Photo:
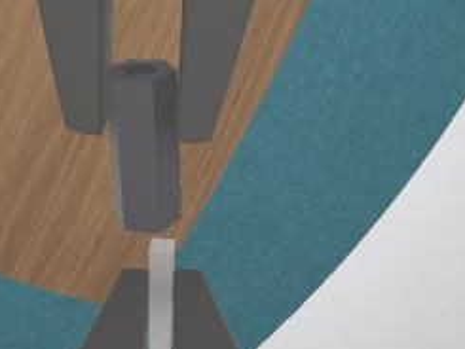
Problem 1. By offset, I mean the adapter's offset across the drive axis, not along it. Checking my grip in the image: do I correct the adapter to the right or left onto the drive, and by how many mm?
Right, 3.6 mm

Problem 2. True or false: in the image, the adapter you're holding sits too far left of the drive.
True

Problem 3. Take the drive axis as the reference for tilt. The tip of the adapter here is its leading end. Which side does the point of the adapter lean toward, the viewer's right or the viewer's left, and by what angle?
The viewer's right, 3°

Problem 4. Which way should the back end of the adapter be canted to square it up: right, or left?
It should be canted right.

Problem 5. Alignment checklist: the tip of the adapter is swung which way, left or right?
right

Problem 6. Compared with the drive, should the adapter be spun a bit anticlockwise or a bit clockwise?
clockwise

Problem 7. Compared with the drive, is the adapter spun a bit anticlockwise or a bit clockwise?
anticlockwise

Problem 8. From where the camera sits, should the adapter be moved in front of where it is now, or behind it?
behind

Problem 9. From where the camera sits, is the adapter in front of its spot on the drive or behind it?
in front

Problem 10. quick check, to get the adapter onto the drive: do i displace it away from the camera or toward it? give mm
away from the camera, 9.1 mm
